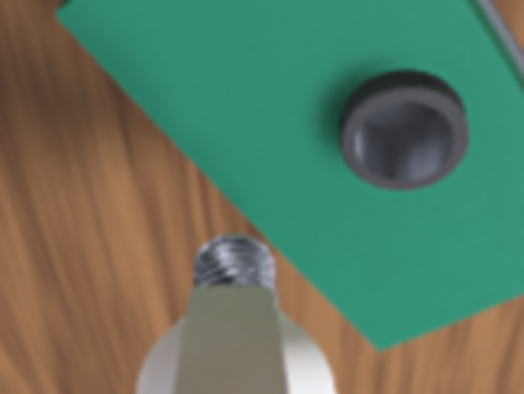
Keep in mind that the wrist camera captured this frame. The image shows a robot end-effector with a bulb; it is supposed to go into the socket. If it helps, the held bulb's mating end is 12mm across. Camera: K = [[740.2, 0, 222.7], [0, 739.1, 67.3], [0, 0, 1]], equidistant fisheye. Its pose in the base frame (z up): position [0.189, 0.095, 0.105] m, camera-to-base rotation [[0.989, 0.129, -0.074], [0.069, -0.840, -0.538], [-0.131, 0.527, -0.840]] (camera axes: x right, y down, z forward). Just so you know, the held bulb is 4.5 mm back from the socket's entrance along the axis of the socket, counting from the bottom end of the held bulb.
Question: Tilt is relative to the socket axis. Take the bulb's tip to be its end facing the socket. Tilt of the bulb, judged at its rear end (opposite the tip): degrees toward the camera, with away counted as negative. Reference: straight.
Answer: 6.8°
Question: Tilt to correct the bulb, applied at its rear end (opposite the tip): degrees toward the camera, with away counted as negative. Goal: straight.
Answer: -6.8°
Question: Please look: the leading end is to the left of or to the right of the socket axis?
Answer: Left
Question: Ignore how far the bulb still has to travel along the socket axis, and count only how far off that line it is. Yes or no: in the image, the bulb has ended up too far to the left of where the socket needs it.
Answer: Yes
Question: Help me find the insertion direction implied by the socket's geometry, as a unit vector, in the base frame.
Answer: [0.00, 0.00, -1.00]
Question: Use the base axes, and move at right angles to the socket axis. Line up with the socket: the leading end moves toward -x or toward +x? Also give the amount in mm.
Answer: +x, 20.9 mm
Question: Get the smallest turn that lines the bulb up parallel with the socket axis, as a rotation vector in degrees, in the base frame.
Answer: [8, -7, 0]
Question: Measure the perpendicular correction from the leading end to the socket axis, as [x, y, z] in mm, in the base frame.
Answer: [20.9, 22.7, 0.0]
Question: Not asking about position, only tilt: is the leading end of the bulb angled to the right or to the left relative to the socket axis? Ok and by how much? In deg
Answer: Left, 7.5 deg
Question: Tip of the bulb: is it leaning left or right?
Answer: Left.
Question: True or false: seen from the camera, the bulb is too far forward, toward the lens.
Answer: False
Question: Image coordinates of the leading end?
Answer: (234, 262)
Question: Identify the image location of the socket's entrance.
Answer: (405, 143)
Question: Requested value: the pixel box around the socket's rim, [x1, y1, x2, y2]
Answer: [355, 102, 454, 181]
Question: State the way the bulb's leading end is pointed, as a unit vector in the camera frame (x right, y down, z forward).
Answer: [0.01, -0.42, 0.91]
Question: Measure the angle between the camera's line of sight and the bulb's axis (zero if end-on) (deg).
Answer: 40.2 deg
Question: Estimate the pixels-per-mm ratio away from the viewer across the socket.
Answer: 5.9
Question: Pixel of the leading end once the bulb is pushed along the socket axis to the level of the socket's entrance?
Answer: (237, 241)
